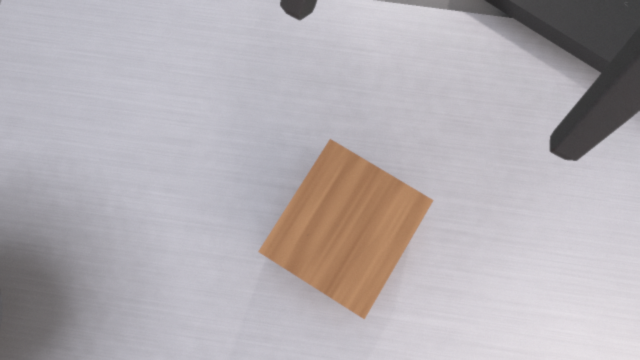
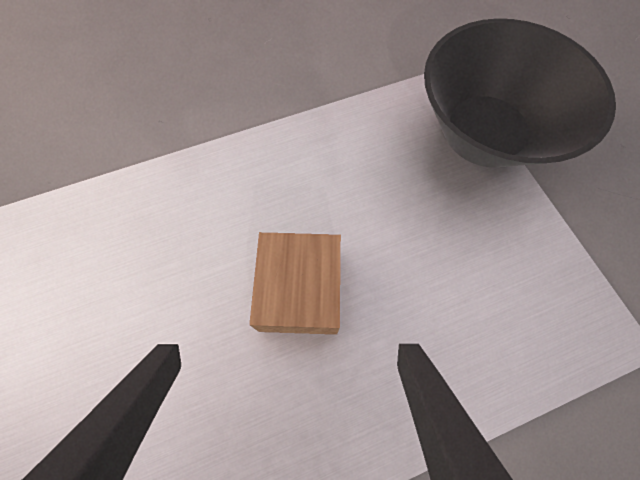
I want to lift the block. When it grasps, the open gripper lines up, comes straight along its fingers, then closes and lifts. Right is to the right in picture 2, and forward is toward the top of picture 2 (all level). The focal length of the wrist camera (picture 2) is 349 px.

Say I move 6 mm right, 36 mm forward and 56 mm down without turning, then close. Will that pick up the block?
Yes.

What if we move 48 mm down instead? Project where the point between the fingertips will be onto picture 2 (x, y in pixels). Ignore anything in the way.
(297, 361)

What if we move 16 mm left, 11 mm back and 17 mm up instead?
(220, 396)
